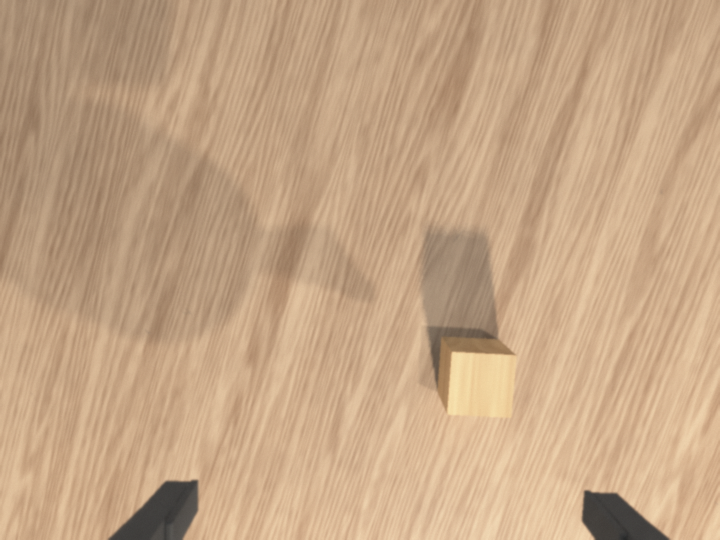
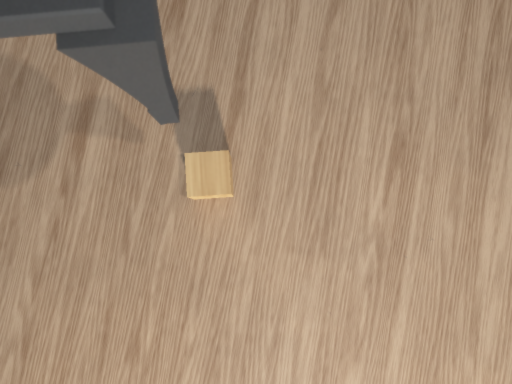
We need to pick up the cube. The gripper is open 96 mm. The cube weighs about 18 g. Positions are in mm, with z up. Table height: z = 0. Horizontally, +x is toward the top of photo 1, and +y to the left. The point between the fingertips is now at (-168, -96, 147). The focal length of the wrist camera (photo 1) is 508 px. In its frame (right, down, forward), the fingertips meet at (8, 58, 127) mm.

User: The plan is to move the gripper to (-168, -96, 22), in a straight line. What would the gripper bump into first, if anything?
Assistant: The cube

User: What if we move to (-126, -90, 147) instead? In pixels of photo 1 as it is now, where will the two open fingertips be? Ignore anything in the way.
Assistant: (166, 333) and (563, 344)

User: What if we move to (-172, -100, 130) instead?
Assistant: (231, 475) and (567, 485)

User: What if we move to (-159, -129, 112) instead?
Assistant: (336, 406) and (637, 415)

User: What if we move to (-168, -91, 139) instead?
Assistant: (190, 477) and (549, 487)
